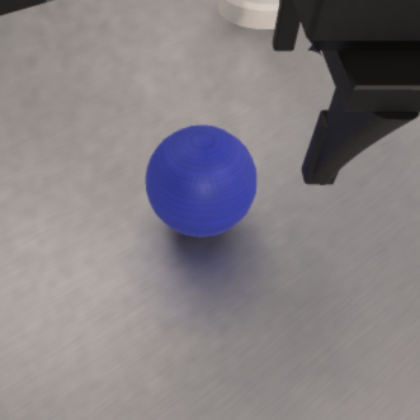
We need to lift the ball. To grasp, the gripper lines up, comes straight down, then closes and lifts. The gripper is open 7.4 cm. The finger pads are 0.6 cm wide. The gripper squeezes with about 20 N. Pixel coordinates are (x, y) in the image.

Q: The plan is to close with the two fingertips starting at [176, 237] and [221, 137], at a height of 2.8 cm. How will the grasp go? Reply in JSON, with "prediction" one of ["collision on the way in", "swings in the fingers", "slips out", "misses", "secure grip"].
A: {"prediction": "secure grip"}
